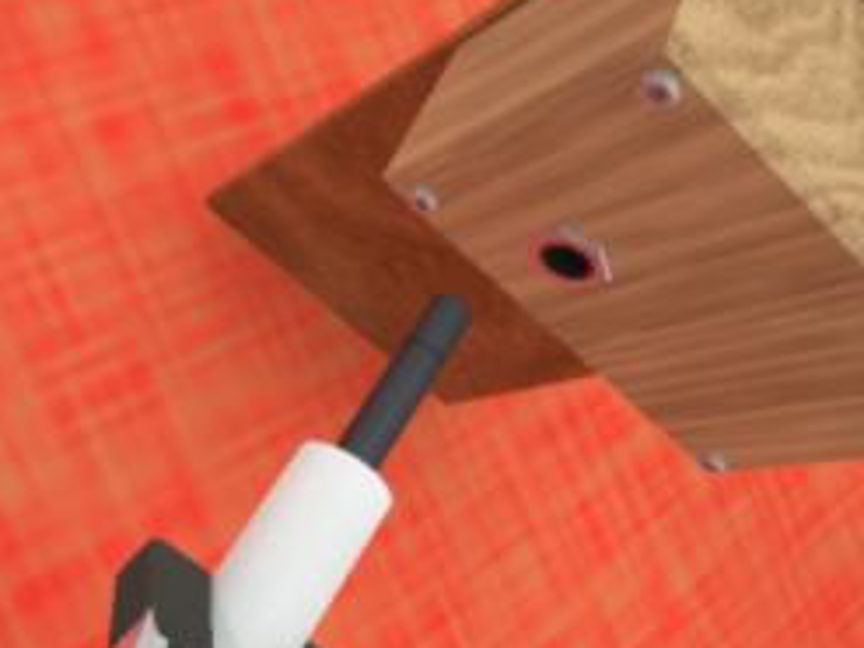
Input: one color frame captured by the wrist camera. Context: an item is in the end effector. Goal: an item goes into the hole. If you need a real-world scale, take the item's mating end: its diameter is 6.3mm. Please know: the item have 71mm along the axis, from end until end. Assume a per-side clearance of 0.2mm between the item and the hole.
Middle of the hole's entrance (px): (566, 262)
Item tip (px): (455, 305)
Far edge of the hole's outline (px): (560, 273)
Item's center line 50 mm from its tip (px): (258, 610)
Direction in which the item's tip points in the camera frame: [0.52, -0.72, 0.46]
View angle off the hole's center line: 55°
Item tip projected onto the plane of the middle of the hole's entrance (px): (506, 205)
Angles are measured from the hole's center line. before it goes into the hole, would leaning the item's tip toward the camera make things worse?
no
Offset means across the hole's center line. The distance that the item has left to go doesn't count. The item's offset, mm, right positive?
-11 mm
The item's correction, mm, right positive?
11 mm
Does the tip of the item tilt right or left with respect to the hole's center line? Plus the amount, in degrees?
Right, 5°
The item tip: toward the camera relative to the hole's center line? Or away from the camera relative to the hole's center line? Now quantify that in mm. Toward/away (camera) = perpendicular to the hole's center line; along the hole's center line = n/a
Toward, 6 mm
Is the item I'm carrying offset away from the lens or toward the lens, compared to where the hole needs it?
It's offset toward the lens.
